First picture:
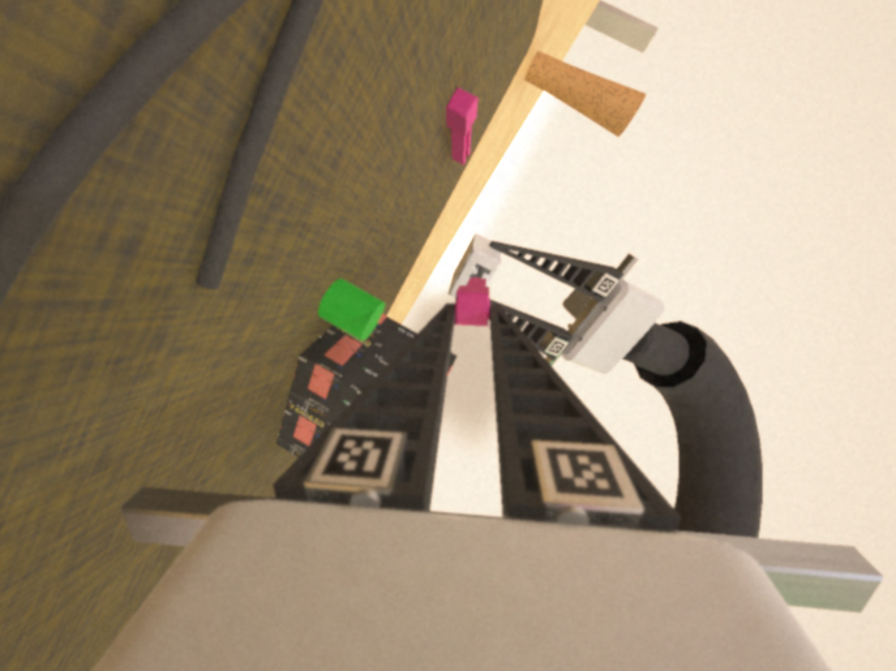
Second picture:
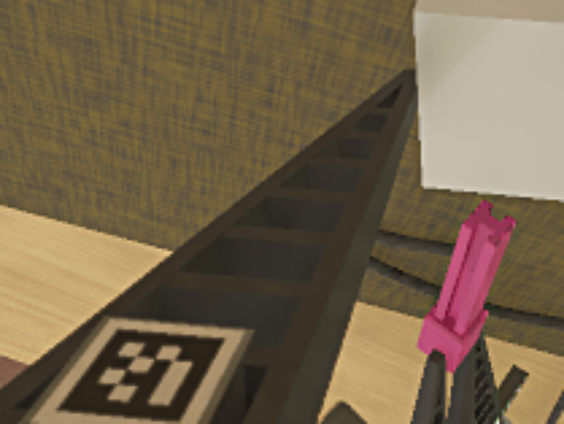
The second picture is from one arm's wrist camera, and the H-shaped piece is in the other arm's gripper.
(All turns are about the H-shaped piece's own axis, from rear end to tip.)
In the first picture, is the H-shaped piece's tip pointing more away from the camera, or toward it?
Away
